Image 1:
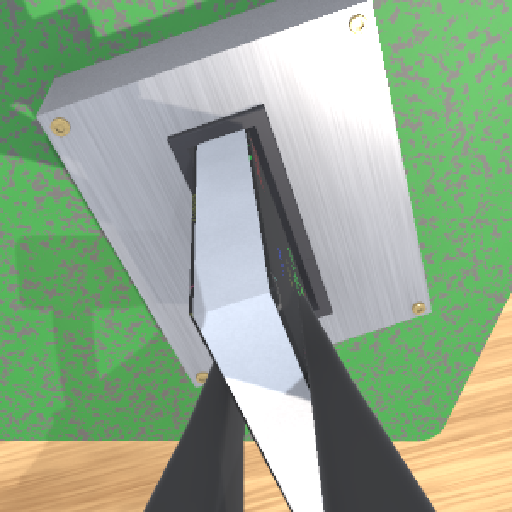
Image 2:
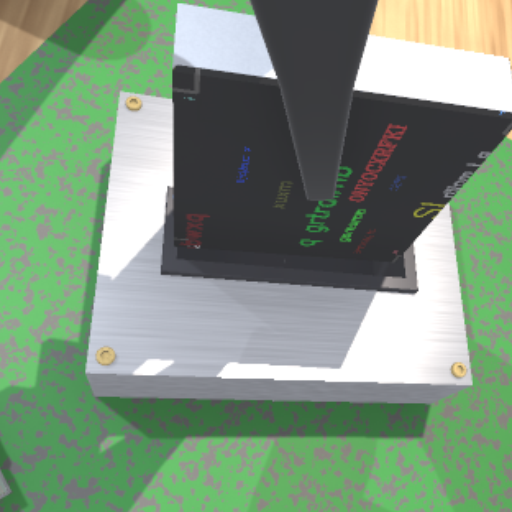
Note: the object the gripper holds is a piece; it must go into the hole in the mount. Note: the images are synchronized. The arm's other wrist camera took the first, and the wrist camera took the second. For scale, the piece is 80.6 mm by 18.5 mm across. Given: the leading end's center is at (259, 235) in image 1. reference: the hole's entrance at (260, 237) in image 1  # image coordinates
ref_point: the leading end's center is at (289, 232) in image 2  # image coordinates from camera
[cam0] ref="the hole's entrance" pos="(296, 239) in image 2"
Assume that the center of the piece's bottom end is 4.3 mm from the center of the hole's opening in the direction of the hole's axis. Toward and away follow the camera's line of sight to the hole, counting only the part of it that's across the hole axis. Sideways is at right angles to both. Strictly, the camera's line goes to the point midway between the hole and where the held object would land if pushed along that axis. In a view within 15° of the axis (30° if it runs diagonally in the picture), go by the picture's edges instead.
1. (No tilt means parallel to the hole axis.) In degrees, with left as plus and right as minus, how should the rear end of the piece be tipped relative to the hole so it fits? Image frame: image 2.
-2°
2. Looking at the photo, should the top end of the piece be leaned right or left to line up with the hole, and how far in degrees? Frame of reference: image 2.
Right, 2°
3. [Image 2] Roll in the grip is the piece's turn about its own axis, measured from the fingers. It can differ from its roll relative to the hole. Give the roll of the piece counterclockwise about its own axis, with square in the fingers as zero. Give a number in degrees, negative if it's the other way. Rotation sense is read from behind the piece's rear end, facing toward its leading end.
0
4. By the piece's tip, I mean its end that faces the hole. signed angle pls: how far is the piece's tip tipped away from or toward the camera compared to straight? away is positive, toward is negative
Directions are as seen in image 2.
+2°
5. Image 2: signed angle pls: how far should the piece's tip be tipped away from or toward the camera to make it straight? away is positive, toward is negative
-2°
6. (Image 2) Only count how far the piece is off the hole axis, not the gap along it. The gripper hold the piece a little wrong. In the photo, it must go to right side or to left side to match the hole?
Right side
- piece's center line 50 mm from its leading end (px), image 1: (272, 324)
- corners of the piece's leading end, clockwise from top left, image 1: (197, 146), (245, 130), (309, 308), (270, 321)
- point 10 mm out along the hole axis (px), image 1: (263, 253)
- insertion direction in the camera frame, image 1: [-0.15, -0.57, 0.81]
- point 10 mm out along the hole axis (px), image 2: (303, 227)
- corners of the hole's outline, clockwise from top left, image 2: (180, 198), (400, 223), (405, 278), (176, 259)
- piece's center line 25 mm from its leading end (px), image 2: (302, 199)
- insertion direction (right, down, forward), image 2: [-0.27, 0.37, 0.89]
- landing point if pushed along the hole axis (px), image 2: (286, 238)
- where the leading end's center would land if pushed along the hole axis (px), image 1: (257, 229)
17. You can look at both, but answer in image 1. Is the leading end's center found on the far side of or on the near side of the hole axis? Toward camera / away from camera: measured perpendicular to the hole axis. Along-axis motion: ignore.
near side
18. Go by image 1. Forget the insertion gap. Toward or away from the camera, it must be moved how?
Away from the camera
